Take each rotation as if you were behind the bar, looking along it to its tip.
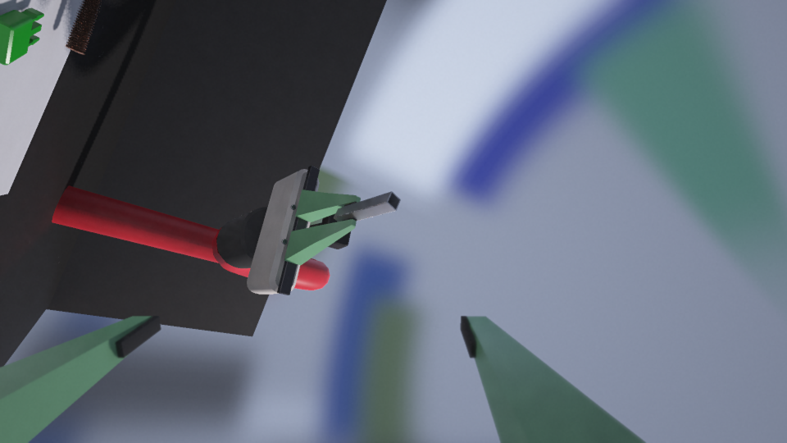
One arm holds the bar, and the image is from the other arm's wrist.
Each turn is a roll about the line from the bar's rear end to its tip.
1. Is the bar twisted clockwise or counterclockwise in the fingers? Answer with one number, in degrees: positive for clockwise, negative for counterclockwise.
-16

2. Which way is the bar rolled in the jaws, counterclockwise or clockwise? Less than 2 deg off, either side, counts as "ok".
counterclockwise
